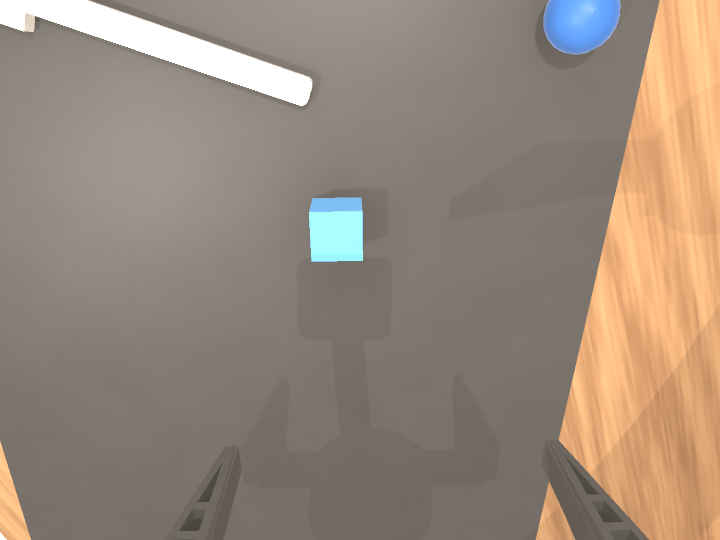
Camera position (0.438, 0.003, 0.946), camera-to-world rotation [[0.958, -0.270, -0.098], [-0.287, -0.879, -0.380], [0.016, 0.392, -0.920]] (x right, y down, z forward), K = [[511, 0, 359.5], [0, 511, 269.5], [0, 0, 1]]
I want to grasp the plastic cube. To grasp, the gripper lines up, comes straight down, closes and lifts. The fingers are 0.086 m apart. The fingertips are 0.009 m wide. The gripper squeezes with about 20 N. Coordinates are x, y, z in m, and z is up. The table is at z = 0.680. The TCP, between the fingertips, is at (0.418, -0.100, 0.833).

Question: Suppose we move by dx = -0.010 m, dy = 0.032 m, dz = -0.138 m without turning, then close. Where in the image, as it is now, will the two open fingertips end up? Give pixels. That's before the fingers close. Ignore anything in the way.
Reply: (253, 218) and (421, 215)

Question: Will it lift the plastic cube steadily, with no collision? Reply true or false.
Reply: true
